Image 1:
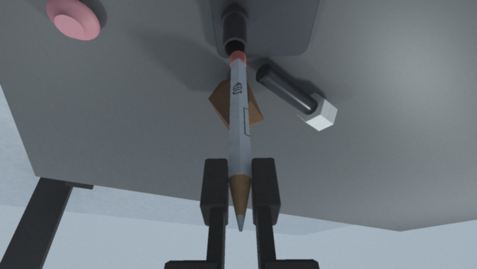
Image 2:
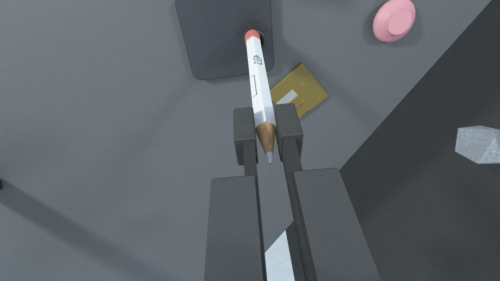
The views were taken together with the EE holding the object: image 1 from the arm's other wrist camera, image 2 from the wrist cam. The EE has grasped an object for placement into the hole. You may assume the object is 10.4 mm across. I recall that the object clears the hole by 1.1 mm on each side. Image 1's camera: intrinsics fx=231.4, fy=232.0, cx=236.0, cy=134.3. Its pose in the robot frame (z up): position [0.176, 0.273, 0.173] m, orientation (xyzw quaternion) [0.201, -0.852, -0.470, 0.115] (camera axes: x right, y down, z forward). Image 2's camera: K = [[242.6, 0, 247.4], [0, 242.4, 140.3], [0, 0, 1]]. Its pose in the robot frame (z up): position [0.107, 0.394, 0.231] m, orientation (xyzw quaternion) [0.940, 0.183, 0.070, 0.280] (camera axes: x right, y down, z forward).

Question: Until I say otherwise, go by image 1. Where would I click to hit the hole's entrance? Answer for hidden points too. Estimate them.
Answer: (235, 49)
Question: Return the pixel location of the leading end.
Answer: (238, 57)
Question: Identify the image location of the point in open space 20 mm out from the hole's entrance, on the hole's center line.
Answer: (235, 70)
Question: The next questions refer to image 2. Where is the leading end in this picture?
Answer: (252, 36)
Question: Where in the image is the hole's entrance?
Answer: (255, 42)
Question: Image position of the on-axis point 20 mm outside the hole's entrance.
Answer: (256, 49)
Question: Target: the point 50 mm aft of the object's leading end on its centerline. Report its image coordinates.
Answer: (257, 72)
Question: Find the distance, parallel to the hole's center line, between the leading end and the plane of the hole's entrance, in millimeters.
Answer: 2.2 mm
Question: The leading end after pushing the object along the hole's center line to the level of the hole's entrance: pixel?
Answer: (252, 36)
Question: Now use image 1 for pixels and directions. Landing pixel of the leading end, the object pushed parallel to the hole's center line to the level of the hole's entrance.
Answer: (238, 55)
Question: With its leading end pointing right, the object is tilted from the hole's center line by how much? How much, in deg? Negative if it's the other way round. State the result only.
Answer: 0
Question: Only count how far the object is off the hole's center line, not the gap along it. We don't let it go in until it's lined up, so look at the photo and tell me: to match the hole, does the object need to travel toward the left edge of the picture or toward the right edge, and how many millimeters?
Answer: Toward the left edge, 2.0 mm
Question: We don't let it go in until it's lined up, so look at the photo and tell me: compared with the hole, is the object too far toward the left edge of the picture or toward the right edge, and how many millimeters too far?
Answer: Toward the right edge, 2.0 mm
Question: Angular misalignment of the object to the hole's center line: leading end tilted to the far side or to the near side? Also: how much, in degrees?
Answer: Far side, 12 degrees
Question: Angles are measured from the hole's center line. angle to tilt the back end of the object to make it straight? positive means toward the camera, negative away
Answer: -12°
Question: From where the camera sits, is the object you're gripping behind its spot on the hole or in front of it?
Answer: Behind
